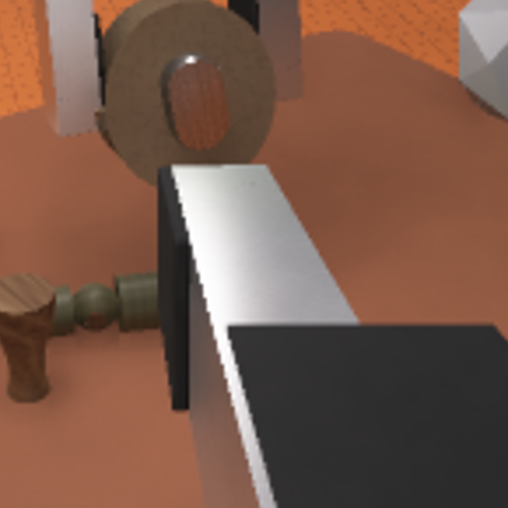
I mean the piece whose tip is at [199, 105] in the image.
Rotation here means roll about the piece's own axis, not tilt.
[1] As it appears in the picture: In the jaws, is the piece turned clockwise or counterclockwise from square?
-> counterclockwise

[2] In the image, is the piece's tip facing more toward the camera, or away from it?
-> toward

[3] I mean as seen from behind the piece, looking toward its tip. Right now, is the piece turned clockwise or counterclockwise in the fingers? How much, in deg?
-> clockwise, 7°

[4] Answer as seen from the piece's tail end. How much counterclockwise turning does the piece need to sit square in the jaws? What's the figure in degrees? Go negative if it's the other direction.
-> 7
